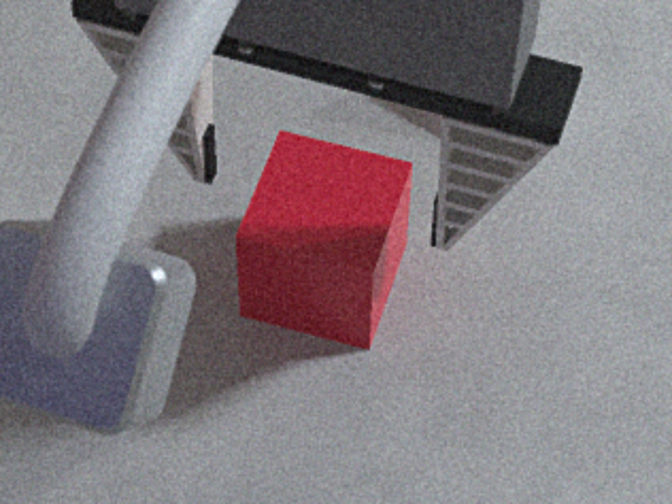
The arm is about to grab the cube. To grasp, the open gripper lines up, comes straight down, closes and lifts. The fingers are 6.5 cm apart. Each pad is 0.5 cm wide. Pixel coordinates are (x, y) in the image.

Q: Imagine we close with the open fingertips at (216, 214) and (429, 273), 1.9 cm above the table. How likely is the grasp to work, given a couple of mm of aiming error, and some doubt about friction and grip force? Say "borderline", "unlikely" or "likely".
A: likely
